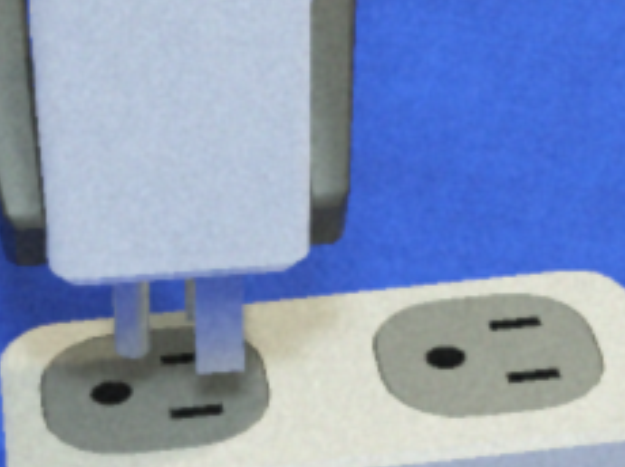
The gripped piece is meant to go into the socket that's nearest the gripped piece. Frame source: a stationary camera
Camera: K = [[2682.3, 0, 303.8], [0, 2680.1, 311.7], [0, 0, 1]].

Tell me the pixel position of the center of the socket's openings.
[154, 388]
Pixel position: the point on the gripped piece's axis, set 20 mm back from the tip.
[173, 220]
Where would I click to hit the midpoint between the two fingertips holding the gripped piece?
[178, 236]
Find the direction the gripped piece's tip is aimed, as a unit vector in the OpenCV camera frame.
[0.00, 0.84, 0.55]
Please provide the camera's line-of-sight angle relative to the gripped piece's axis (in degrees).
56.0
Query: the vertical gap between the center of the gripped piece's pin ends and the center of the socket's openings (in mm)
6.7
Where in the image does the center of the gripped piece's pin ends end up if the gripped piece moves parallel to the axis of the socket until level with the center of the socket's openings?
[179, 387]
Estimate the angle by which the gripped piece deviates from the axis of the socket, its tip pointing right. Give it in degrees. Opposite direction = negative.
-2.2
